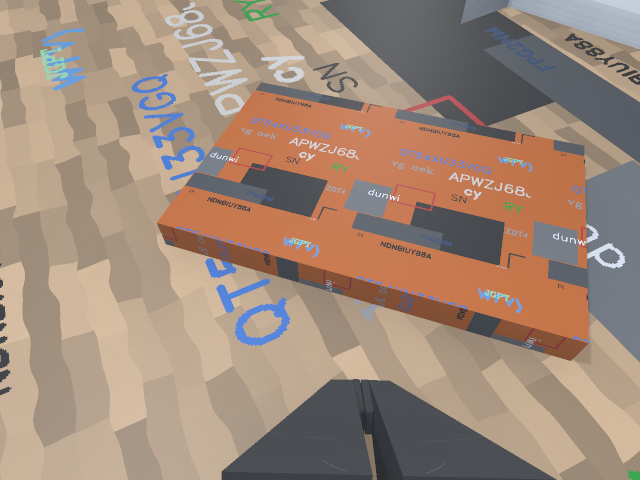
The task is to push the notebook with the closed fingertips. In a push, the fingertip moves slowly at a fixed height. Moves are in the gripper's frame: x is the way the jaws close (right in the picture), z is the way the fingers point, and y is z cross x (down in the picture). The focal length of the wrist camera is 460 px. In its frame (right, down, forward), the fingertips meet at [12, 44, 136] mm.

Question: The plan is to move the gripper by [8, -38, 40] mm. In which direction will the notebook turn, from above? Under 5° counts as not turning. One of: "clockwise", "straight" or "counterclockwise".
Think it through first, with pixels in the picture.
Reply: The push goes from [359, 389] to [376, 242].
In the picture, it goes mostly up.
The center of mass is at [383, 192].
The push's line passes through the center of mass.
Pushing up, through the center of mass, slides it with almost no turn.
Answer: straight
